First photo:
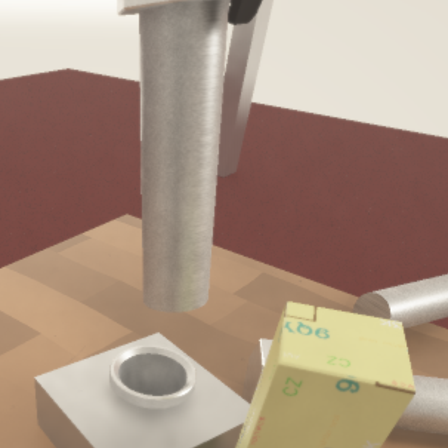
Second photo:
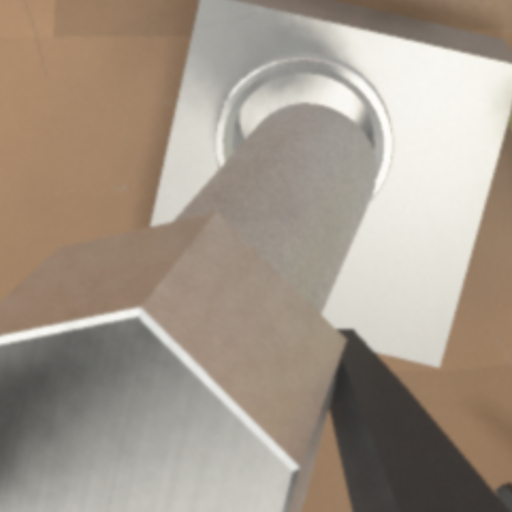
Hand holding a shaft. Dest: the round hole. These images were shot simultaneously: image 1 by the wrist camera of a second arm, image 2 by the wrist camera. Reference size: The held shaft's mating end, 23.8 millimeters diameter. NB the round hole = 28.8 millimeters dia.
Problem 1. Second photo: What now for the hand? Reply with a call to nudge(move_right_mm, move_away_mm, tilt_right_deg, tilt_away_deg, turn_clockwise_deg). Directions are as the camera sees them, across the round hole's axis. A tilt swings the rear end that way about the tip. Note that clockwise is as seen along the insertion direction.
nudge(-1.5, 5.1, 9, 0, 0)
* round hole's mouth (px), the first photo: (153, 370)
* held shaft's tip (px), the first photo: (175, 298)
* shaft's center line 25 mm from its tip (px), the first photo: (177, 228)
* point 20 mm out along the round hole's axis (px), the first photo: (159, 328)
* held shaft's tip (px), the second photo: (309, 168)
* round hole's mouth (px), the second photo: (303, 145)
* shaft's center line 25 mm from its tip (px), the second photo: (281, 213)
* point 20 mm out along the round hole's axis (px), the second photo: (301, 175)
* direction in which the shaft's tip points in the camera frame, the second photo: [0.27, -0.17, 0.95]
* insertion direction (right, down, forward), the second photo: [0.11, -0.19, 0.98]
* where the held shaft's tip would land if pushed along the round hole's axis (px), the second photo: (311, 121)
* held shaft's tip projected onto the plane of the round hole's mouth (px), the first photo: (164, 366)
